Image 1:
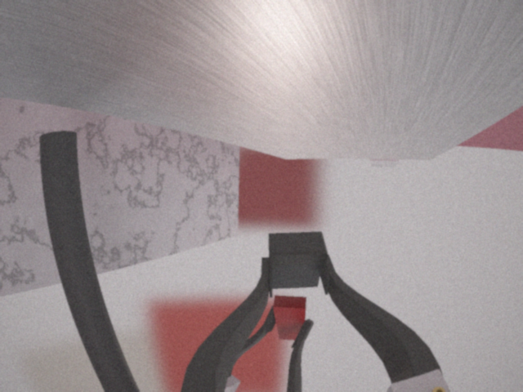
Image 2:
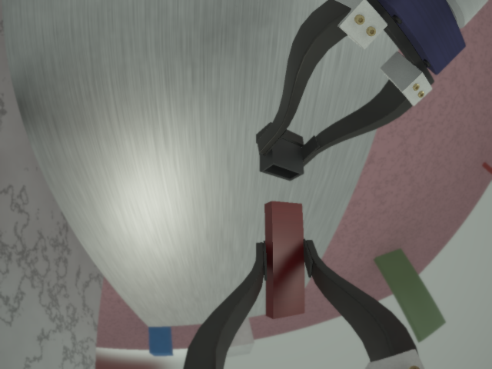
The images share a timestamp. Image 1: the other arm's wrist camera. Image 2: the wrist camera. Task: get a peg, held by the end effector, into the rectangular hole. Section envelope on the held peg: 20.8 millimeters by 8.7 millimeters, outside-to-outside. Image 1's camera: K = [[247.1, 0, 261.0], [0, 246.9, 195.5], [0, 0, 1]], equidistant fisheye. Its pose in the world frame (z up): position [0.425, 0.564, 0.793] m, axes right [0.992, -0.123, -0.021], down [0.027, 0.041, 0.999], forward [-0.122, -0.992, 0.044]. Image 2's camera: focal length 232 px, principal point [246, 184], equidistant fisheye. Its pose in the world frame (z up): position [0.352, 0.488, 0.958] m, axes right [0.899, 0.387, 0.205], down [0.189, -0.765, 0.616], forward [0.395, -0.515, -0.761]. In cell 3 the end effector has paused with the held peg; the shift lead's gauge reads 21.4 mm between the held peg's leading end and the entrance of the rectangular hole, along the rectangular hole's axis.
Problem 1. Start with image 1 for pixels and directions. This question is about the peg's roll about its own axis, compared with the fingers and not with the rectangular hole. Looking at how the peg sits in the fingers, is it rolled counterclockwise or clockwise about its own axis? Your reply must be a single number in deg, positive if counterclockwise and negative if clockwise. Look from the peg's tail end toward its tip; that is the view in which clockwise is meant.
-27

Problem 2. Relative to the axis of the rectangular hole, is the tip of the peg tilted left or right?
Left

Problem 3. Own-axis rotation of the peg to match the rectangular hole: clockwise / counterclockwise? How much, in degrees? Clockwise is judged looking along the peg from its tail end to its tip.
Clockwise, 9°

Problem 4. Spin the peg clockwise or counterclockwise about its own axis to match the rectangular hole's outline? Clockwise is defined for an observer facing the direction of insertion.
Clockwise

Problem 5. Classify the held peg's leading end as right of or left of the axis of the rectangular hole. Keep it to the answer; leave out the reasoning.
Left

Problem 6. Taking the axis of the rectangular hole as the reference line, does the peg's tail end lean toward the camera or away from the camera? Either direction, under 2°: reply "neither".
Away

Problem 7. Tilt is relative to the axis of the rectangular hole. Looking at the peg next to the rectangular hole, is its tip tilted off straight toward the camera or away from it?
Its tip is tilted off toward the camera.
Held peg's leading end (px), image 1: [289, 301]
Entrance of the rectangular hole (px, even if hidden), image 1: [294, 279]
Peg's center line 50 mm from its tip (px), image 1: [291, 329]
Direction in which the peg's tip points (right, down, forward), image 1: [-0.12, -0.79, -0.60]
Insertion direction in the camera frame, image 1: [-0.04, -0.85, -0.53]
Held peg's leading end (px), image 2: [283, 203]
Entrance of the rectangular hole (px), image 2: [282, 173]
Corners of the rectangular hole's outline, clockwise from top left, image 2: [264, 171], [273, 165], [299, 174], [290, 179]
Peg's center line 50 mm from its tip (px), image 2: [285, 289]
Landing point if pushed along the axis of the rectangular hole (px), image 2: [281, 171]
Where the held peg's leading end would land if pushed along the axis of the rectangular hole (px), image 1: [291, 281]
